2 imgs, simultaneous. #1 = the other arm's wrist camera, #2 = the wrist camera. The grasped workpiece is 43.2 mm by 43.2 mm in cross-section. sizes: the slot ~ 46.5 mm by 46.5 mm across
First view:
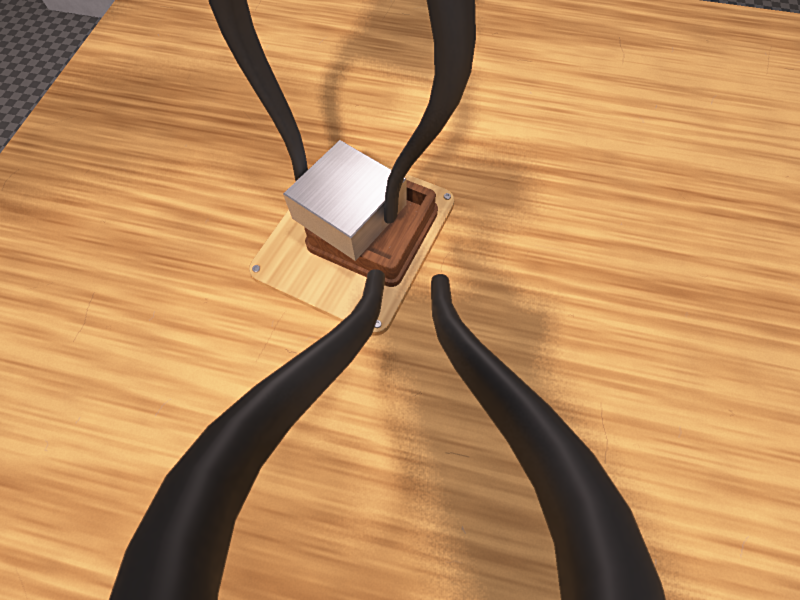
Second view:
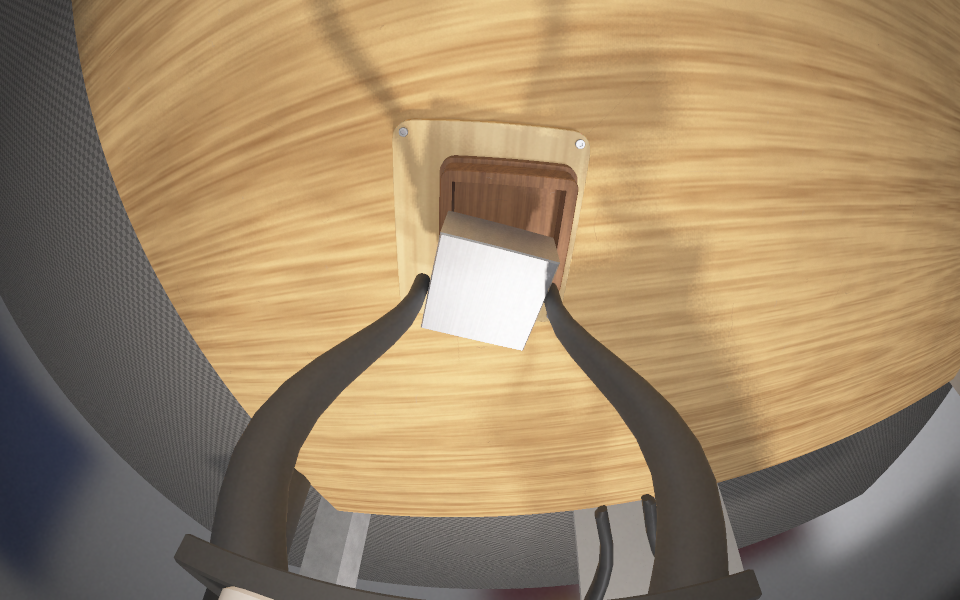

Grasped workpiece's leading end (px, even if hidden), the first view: [349, 212]
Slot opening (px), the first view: [371, 210]
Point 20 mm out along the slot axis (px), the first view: [368, 188]
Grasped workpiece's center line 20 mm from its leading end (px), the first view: [345, 188]
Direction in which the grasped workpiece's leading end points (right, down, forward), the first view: [0.01, 0.43, 0.90]
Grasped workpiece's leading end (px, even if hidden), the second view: [487, 268]
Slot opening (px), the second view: [505, 237]
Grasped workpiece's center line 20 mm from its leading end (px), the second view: [485, 295]
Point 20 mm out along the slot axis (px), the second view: [505, 259]
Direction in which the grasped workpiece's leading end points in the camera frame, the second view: [0.06, -0.56, 0.82]
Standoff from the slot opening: 8.9 mm
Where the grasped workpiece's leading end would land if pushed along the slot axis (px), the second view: [488, 258]
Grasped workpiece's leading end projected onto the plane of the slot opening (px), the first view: [351, 221]

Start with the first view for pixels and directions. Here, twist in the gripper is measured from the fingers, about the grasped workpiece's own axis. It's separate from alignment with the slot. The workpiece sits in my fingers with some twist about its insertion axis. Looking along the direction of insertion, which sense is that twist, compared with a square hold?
Clockwise

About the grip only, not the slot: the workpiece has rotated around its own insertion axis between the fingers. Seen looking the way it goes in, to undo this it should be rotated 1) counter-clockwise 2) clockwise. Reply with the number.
1

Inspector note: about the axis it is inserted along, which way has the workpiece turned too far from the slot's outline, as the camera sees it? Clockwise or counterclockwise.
clockwise

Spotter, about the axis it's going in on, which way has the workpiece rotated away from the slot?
Clockwise

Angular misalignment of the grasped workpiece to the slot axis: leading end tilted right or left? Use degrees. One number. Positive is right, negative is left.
0.4

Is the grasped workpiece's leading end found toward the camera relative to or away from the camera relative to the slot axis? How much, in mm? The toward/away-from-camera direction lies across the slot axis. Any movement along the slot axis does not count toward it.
Toward, 5.6 mm

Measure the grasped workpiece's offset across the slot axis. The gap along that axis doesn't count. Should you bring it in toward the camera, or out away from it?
Out away from it

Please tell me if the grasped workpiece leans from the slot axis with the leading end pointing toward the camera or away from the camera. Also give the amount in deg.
Toward, 0.6 degrees

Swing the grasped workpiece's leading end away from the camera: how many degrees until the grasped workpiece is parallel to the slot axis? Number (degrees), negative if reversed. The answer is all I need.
0.6
